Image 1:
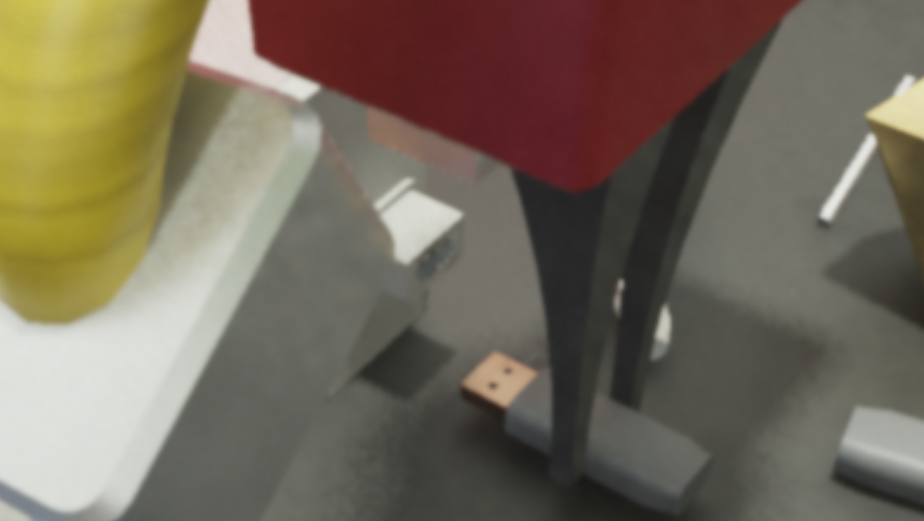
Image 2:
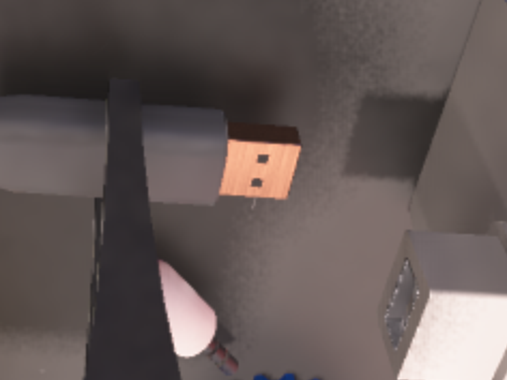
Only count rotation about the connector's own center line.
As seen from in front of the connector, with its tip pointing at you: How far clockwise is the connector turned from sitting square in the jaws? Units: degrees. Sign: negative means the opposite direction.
0
